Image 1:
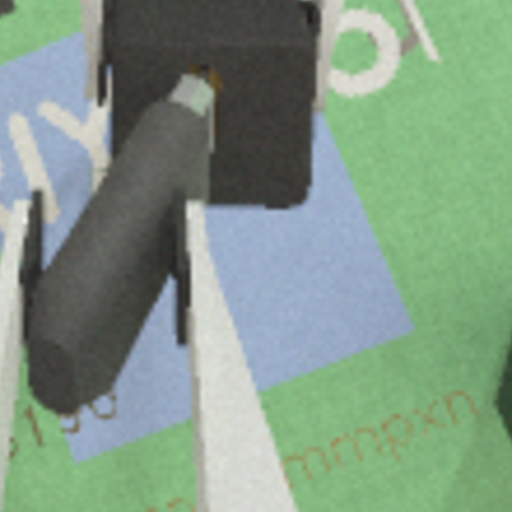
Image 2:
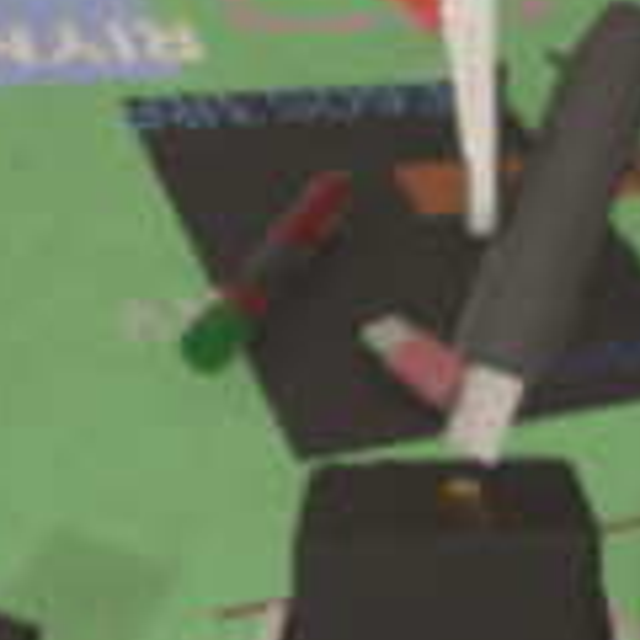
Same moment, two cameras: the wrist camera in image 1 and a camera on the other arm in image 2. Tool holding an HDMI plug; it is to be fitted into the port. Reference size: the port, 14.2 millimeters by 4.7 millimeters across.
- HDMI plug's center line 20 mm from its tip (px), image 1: [148, 206]
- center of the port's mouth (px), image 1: [203, 107]
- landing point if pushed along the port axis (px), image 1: [198, 96]
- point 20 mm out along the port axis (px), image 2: [455, 316]
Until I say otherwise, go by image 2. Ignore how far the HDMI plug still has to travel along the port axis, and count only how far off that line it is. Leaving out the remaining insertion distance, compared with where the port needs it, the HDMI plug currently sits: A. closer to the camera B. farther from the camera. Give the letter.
A
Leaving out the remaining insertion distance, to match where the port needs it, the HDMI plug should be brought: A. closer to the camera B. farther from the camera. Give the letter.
B
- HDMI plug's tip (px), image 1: [200, 116]
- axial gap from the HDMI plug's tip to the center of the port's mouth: 6.1 mm
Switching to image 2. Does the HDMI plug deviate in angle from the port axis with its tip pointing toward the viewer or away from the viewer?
toward
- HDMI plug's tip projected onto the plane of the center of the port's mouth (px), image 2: [466, 507]
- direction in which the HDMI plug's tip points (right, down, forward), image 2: [-0.36, 0.93, -0.11]
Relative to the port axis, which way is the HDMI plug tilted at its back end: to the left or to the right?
right
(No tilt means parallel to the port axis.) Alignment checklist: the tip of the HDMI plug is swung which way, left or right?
left
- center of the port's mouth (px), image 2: [457, 502]
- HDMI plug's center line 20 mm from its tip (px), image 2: [534, 272]
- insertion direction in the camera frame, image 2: [0.01, 0.99, 0.11]
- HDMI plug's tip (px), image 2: [466, 451]
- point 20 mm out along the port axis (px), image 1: [210, 176]
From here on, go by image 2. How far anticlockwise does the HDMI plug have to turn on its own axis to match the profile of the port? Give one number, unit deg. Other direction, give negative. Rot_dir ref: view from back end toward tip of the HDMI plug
0
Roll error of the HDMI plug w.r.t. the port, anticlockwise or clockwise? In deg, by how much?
0 deg
